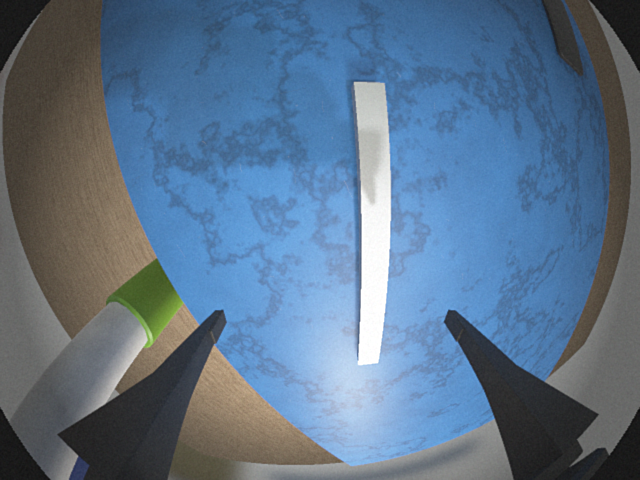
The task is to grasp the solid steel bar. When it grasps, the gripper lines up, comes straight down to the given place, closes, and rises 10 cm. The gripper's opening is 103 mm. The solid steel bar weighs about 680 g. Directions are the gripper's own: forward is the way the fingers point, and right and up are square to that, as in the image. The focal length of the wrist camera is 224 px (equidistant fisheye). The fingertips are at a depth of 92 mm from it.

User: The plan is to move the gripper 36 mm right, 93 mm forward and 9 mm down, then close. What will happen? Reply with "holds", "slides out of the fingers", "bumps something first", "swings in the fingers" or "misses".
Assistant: holds
